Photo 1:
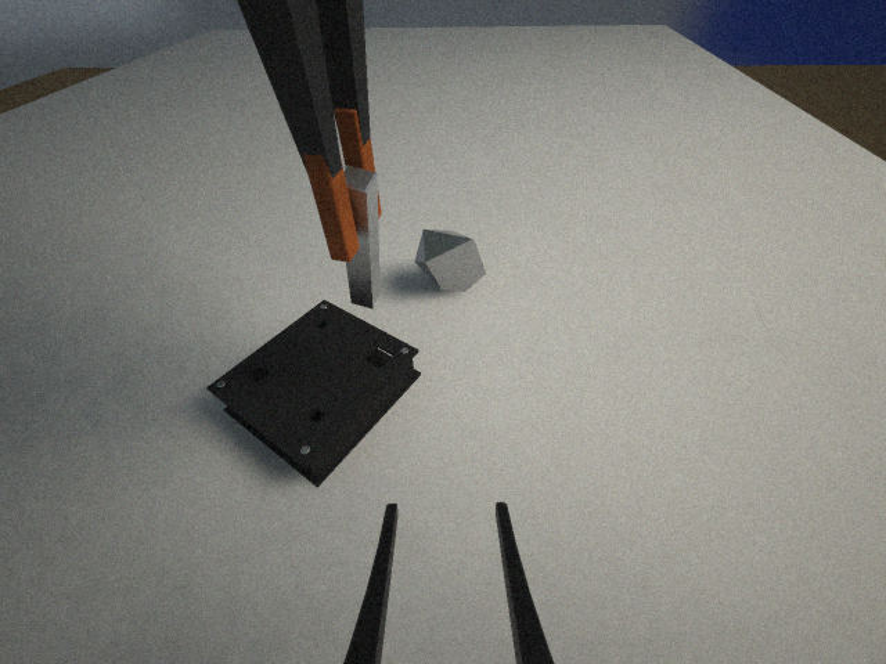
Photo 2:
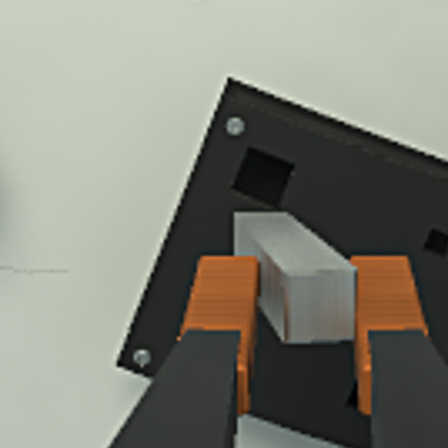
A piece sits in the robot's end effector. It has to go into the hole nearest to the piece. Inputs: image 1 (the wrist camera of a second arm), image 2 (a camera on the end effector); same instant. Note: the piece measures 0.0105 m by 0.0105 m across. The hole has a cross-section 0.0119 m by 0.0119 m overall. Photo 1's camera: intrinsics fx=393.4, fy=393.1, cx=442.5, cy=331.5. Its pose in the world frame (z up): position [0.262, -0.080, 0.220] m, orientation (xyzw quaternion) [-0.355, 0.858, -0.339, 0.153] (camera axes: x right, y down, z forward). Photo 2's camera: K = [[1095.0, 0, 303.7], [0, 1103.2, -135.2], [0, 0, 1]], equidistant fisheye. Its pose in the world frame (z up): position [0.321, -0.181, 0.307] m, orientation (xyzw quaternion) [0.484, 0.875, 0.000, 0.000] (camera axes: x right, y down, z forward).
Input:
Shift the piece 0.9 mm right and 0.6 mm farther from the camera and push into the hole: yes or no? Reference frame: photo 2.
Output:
No. That move goes the wrong way. Tilt the piece's back end 8.3° left and 11.9° farther from the camera, pivoting on its tip. Roll it 21.7° clockwise, as seen from its back end. Move the piece 0.9 mm left and 0.6 mm farther from the camera. Then push it straight in.
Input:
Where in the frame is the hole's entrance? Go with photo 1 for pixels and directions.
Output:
(378, 356)
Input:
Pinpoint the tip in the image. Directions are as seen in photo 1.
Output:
(366, 298)
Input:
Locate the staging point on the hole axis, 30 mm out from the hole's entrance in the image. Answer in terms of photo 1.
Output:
(370, 317)
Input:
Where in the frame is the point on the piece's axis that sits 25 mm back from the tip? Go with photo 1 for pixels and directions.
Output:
(363, 262)
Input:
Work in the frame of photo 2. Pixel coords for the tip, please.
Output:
(259, 237)
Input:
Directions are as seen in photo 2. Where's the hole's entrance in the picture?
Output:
(262, 178)
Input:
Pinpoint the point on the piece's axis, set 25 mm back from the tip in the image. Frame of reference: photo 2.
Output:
(278, 258)
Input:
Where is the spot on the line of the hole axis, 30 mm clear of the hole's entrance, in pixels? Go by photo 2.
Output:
(257, 218)
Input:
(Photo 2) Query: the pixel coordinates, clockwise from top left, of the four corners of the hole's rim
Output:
(248, 147), (295, 165), (277, 209), (230, 191)
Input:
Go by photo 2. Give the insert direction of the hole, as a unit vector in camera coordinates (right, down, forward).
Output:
[0.00, 0.00, 1.00]
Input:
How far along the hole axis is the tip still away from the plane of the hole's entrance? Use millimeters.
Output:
43.6 mm
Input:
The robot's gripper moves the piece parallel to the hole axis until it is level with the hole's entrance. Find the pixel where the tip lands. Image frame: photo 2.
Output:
(267, 177)
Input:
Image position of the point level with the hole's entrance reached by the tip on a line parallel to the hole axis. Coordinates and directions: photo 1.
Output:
(379, 357)
